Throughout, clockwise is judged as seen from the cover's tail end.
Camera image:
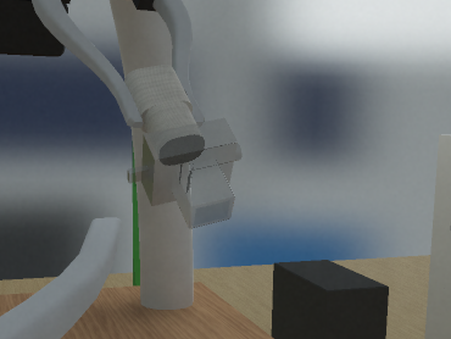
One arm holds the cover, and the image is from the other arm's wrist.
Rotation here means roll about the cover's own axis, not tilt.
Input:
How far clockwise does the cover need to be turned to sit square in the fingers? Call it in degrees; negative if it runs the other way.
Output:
-15
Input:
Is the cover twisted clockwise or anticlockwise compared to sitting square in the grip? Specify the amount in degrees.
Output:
clockwise, 15°
